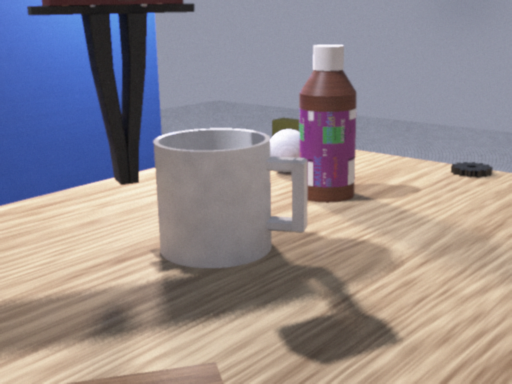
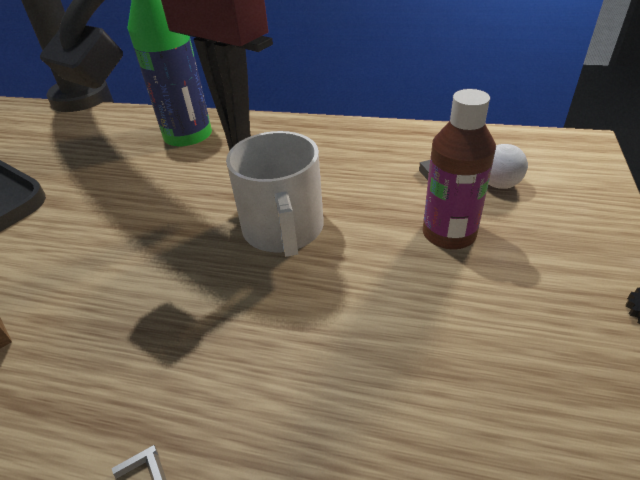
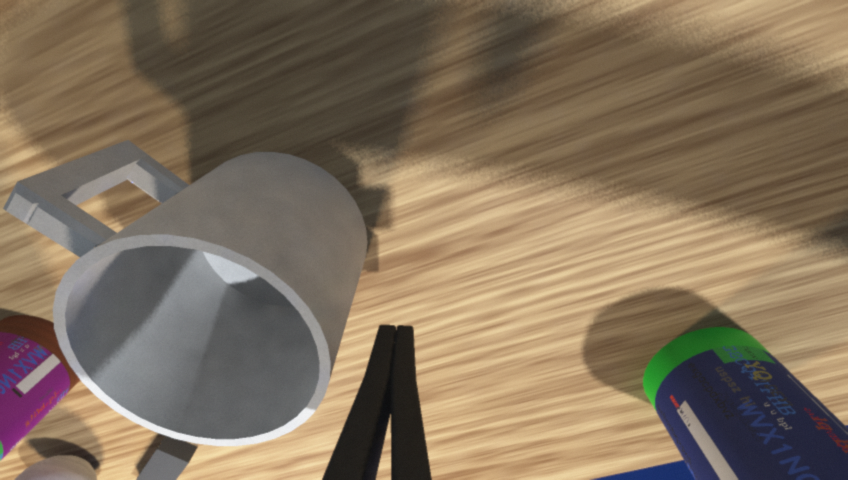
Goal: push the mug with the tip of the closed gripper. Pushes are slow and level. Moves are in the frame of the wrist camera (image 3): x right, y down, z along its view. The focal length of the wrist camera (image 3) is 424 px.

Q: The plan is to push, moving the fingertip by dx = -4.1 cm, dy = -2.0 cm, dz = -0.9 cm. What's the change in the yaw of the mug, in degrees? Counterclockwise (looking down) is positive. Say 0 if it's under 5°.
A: 13
